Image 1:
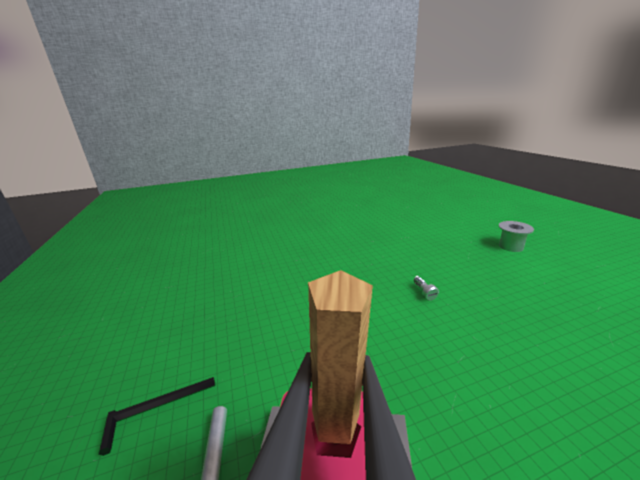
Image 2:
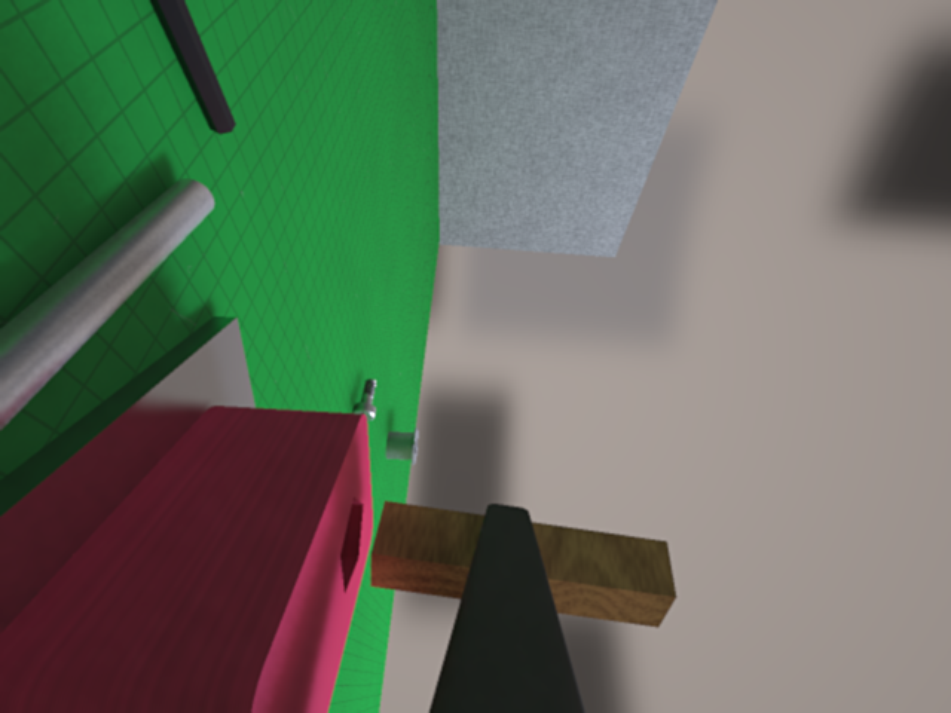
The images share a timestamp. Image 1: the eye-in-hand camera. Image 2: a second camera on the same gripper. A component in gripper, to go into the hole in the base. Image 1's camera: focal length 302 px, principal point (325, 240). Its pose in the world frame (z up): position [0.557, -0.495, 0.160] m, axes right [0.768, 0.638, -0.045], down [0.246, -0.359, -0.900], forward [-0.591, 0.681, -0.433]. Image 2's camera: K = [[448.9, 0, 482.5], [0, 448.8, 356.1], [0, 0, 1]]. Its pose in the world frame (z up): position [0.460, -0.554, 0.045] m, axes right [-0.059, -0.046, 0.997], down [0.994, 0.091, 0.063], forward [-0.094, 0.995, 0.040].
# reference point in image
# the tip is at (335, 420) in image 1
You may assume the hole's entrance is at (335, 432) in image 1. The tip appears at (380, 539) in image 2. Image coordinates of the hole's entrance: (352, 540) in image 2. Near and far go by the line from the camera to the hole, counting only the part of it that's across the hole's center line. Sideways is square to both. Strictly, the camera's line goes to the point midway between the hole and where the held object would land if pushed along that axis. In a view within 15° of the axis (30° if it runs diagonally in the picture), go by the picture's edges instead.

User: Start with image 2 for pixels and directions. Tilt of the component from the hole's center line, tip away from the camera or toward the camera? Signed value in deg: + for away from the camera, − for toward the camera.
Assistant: 0

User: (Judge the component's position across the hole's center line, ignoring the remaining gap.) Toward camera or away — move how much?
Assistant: 1 mm toward the camera.

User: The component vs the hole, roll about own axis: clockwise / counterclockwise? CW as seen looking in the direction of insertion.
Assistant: Counterclockwise

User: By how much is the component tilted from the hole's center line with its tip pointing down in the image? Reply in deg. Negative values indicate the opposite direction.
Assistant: -5

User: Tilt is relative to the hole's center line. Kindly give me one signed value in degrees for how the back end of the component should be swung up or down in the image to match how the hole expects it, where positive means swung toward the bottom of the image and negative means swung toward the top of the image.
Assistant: -5°
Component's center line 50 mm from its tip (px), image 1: (337, 345)
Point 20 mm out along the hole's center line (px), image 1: (334, 404)
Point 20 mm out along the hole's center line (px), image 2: (427, 544)
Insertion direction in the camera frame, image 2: [-1.00, -0.06, -0.04]
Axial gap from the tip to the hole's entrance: 7 mm
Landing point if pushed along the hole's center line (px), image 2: (353, 537)
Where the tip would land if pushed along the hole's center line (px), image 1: (335, 430)
